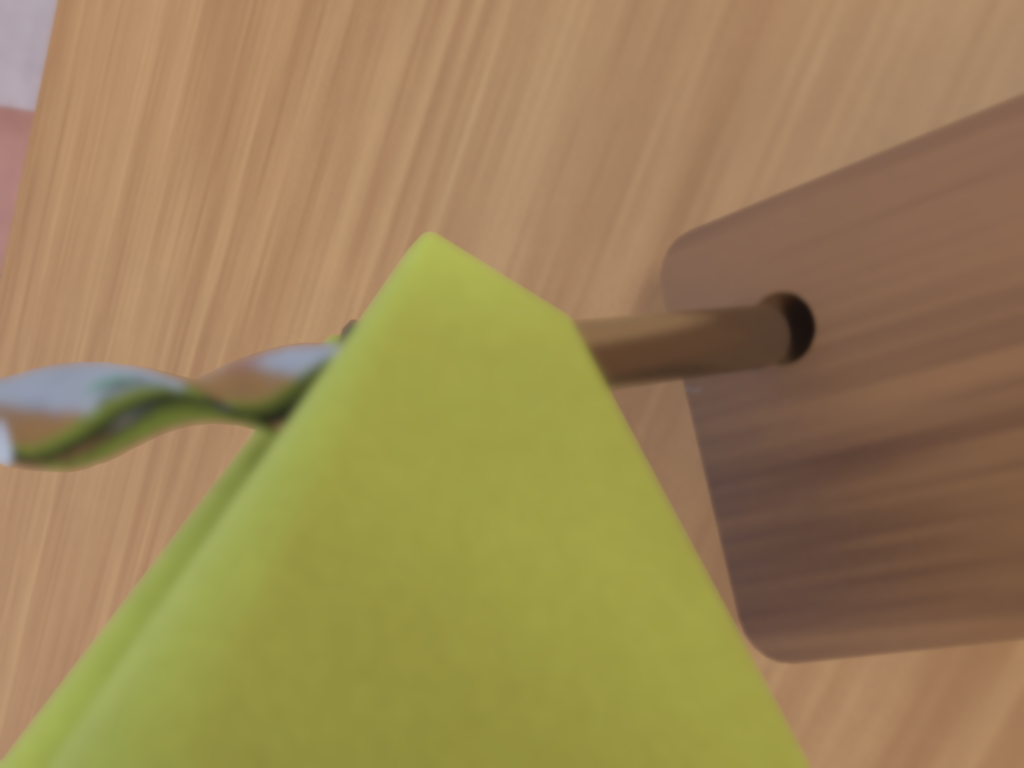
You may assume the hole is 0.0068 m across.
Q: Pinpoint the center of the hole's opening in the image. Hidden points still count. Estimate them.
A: (780, 328)
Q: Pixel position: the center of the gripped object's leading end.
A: (766, 335)
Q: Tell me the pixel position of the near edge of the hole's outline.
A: (814, 329)
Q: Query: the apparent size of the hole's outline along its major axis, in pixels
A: 72 px
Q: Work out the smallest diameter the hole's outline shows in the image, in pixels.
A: 65 px
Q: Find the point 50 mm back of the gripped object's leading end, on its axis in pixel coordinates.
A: (301, 389)
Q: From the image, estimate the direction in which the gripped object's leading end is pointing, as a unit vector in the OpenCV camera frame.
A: [0.74, -0.10, 0.67]
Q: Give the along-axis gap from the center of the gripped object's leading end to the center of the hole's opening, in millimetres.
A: 1.6 mm
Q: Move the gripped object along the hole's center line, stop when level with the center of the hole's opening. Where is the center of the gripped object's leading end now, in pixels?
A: (774, 335)
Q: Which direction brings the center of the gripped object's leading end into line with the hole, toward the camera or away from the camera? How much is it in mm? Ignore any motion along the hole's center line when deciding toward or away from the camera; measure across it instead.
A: toward, 0.6 mm
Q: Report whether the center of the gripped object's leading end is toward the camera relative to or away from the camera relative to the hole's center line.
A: away
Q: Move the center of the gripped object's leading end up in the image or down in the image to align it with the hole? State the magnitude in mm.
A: up, 0.7 mm
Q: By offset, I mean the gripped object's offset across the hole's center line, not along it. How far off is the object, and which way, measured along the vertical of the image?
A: 0.7 mm toward the bottom
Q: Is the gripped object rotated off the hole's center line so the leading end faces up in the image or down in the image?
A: up
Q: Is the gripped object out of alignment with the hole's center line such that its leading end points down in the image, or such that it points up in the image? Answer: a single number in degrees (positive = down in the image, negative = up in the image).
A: -5
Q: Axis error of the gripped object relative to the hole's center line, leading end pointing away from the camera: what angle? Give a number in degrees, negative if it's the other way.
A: -6
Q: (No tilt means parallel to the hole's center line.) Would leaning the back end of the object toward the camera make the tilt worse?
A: No
